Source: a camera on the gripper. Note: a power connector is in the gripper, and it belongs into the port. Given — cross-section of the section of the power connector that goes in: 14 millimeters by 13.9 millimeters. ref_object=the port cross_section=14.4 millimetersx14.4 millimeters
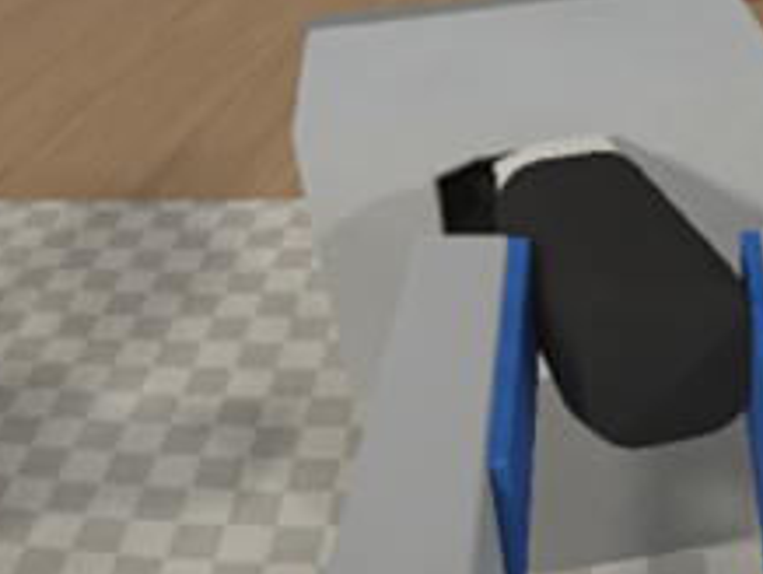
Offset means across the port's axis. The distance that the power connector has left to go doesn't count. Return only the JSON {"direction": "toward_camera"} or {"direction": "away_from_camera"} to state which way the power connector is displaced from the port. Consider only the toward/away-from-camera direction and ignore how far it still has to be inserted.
{"direction": "toward_camera"}
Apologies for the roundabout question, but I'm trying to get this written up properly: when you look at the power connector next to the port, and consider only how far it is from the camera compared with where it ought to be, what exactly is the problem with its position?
It's too close to the camera
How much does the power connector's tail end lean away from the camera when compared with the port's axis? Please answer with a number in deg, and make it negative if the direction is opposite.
-11
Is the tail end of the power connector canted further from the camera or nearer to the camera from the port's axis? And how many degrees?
11° nearer
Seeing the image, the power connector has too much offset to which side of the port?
The right
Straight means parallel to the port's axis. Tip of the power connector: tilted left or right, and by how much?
Left by 7°
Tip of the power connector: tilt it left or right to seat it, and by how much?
Right by 7°
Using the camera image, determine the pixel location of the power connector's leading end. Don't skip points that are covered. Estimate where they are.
(552, 191)
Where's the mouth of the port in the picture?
(493, 203)
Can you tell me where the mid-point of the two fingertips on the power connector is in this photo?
(636, 299)
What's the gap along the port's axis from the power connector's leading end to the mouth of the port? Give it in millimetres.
9.0 mm
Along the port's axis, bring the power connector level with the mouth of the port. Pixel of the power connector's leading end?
(544, 158)
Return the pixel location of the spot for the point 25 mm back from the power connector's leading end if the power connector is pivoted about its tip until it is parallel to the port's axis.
(579, 304)
